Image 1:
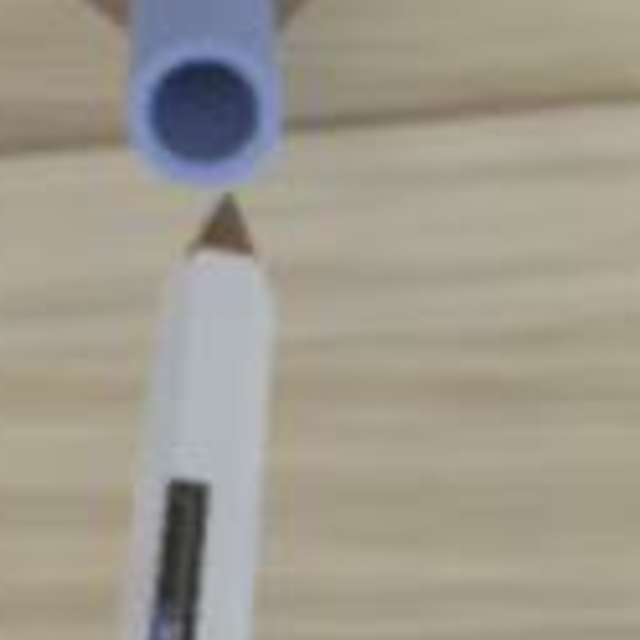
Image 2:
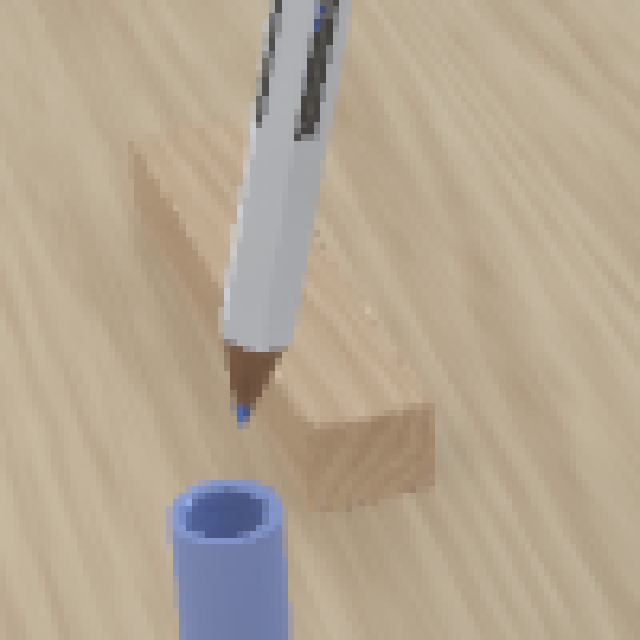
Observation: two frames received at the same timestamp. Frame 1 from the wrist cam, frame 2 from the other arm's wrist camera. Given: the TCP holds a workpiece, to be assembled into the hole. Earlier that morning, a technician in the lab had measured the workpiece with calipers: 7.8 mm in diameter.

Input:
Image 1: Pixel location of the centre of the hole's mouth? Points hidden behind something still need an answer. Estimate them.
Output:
(203, 113)
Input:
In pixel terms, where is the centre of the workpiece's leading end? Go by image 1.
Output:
(228, 196)
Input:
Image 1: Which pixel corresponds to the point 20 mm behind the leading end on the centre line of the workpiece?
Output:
(210, 374)
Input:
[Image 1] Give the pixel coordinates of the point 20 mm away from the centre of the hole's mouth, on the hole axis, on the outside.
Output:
(205, 231)
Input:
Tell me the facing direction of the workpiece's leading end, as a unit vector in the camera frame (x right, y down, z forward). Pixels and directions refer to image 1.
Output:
[0.05, -0.68, 0.73]
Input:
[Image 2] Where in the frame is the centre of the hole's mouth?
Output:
(225, 511)
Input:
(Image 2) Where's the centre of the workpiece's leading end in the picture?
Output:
(241, 423)
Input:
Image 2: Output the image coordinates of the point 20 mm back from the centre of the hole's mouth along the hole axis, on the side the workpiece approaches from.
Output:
(211, 341)
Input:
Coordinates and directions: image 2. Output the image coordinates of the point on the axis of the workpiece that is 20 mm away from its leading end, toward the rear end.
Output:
(269, 252)
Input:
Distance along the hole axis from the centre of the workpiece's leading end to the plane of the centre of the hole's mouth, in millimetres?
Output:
9 mm
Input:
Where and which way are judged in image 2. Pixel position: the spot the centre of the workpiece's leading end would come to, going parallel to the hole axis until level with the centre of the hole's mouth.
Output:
(246, 497)
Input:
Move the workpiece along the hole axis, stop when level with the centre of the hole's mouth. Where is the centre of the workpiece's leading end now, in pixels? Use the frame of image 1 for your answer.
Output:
(226, 145)
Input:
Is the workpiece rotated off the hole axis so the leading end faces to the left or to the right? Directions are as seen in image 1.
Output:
right
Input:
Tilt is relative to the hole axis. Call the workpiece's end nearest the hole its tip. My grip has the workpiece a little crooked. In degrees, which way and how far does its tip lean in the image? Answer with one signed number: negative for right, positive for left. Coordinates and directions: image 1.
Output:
-4°
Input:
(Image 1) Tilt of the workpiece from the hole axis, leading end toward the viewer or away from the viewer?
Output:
toward
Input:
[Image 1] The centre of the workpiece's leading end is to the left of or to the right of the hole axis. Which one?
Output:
right
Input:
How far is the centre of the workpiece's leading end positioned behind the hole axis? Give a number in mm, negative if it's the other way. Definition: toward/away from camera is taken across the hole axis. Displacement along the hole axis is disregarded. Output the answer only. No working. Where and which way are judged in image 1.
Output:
+3
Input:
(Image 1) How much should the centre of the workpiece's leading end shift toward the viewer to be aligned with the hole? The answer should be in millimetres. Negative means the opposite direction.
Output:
+3
